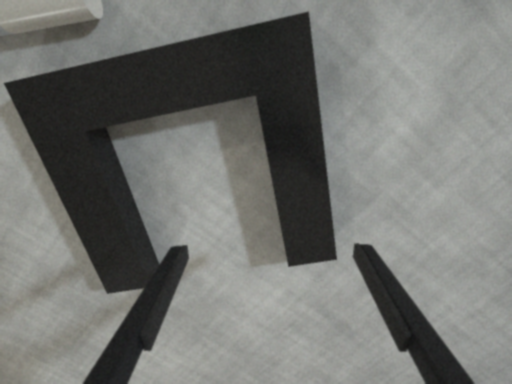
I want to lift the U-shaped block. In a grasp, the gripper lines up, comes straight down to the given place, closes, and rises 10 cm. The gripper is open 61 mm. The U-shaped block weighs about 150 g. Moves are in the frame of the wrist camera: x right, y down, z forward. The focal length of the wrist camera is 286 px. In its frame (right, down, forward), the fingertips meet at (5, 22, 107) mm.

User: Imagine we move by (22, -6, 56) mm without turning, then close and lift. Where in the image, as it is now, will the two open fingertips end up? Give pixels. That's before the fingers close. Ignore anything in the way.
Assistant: (250, 220) and (358, 219)

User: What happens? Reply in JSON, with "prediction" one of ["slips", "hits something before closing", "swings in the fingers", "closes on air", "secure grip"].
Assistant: {"prediction": "secure grip"}

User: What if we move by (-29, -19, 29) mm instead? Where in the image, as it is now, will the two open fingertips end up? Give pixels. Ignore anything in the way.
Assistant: (141, 198) and (269, 197)

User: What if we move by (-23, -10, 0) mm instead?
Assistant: (126, 223) and (289, 221)

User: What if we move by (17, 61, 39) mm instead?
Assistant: (239, 354) and (360, 354)

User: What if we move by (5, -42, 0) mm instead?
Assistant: (203, 140) and (367, 136)

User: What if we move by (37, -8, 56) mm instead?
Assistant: (276, 216) and (384, 215)

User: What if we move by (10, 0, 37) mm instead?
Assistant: (226, 236) and (348, 234)
